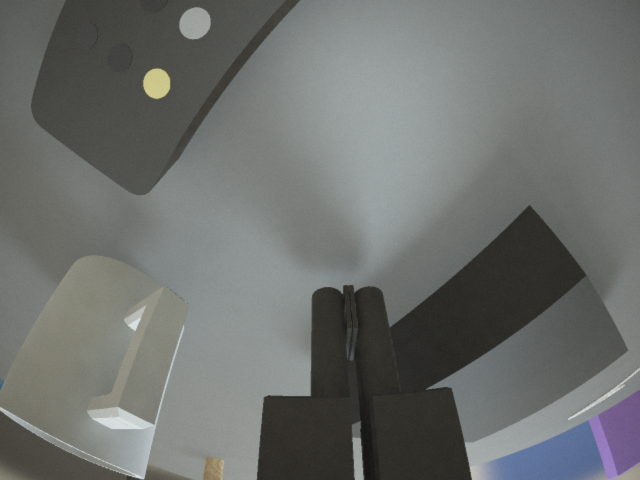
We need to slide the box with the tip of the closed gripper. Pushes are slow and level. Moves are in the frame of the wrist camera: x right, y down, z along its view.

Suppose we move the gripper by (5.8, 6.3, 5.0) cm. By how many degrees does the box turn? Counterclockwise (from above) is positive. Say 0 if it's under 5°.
28

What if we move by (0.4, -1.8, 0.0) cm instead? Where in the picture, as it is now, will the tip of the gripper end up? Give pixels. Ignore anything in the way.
(357, 253)

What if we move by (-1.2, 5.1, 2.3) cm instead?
(316, 395)

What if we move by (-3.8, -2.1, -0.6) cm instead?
(239, 243)

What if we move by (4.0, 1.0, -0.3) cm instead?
(450, 326)
